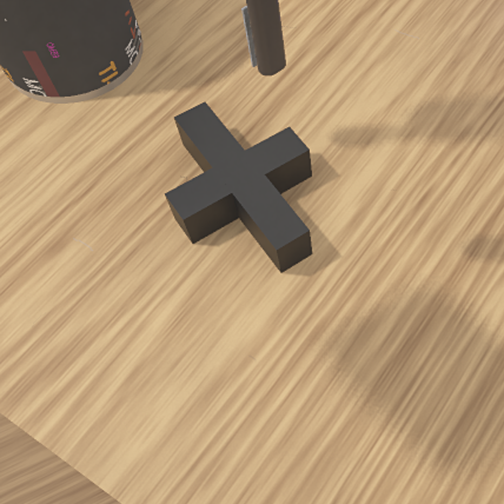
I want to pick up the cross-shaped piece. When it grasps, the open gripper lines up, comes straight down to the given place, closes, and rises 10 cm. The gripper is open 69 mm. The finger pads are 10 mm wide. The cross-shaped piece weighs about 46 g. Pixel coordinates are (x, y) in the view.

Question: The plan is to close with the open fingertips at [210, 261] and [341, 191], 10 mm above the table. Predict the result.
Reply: It's held firmly, and lifts cleanly.
